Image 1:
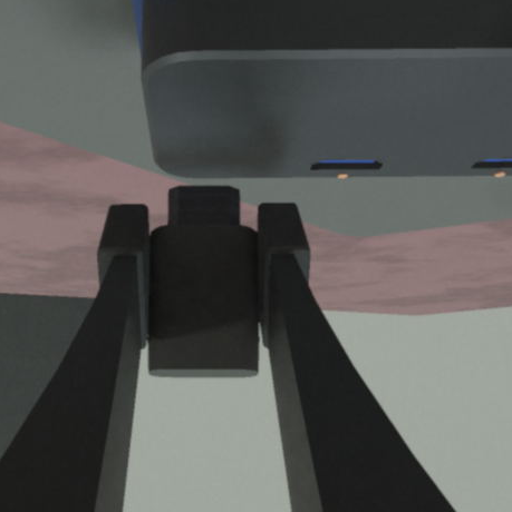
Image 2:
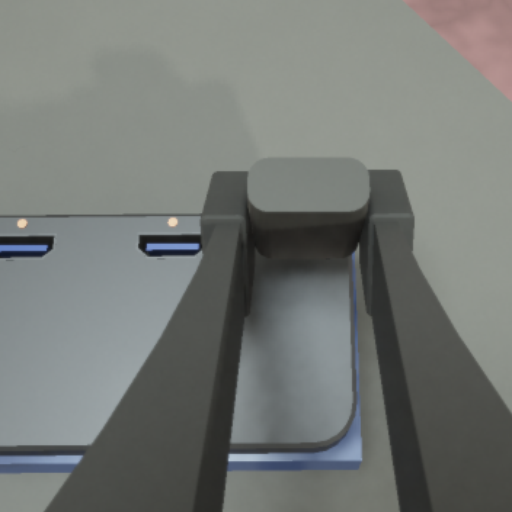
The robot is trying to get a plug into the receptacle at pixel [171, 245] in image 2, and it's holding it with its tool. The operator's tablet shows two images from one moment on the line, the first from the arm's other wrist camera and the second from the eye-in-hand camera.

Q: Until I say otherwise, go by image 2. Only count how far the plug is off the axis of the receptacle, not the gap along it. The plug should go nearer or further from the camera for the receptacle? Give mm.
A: Further, 10.6 mm.

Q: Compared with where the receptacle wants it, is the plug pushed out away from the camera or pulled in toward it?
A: Pulled in

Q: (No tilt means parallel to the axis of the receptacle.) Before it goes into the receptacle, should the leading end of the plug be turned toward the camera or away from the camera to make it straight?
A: toward

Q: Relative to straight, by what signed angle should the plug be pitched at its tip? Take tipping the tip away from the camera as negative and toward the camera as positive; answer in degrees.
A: +2.2°

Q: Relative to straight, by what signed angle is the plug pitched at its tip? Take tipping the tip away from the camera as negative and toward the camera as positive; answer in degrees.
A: -2.2°

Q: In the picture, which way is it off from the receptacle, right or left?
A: right

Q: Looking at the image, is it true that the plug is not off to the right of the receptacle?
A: No
